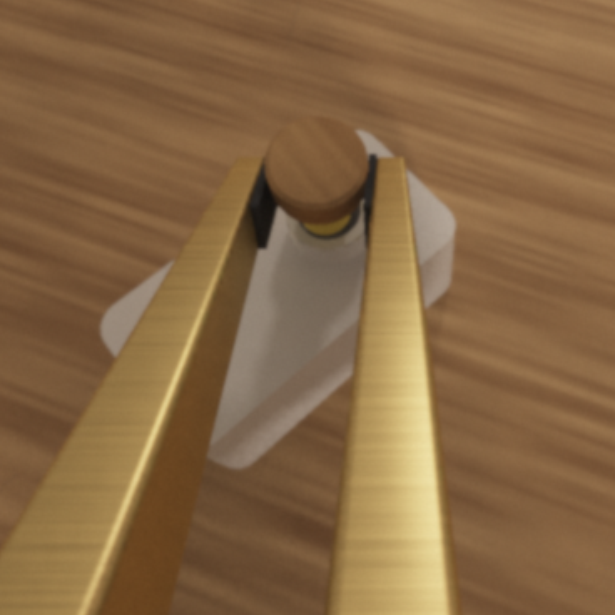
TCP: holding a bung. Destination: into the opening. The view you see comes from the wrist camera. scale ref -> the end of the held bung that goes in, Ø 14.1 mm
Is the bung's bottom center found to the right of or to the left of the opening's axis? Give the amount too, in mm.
left, 1 mm
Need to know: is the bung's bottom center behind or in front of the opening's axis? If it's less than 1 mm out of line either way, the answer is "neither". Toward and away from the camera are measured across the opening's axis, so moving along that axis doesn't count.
neither
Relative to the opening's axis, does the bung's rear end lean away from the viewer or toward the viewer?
toward
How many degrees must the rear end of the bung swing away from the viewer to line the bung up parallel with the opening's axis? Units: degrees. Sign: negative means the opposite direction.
7
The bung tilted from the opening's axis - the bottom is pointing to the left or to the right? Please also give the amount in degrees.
left, 2°
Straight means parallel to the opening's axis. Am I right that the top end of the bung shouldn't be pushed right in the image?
Yes
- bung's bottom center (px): (325, 210)
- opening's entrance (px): (329, 209)
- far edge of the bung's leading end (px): (318, 188)
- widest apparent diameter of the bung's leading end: 51 px
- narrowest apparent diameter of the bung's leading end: 47 px
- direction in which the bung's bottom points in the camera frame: [-0.09, 0.38, 0.92]
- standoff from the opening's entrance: 1 mm
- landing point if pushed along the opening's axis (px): (325, 212)
